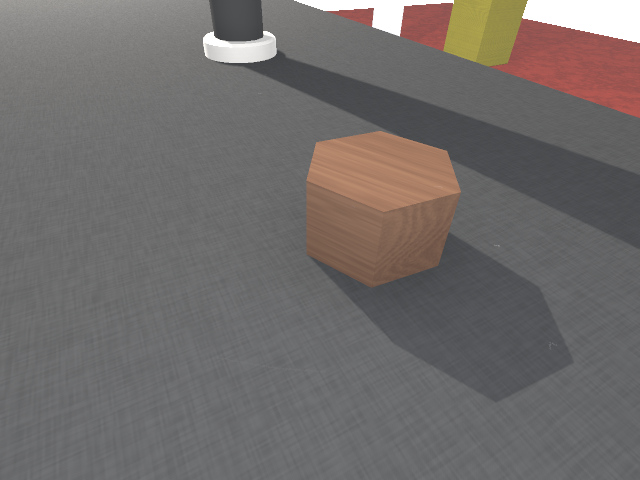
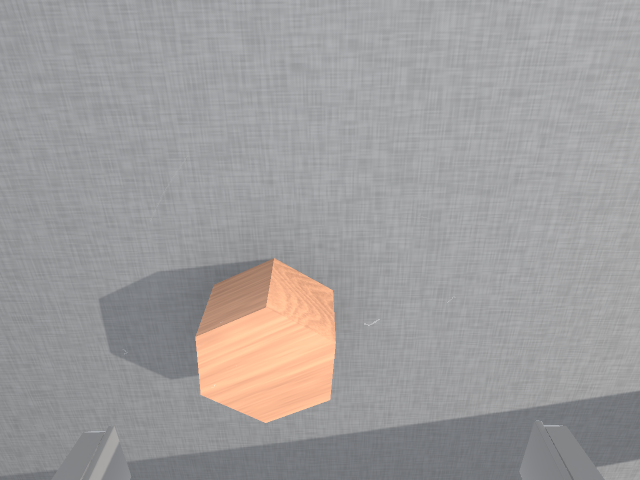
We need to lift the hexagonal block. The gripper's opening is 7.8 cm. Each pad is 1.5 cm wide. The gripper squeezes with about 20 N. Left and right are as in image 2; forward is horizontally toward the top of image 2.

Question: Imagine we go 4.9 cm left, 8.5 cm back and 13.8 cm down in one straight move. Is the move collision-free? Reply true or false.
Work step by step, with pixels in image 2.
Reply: Path of the gripper's tip: (324, 448) to (231, 330)
Height above the table: 14.8 cm to 1.1 cm
After 13.0 cm, a finger hits the hexagonal block at (325, 337).
Answer: false
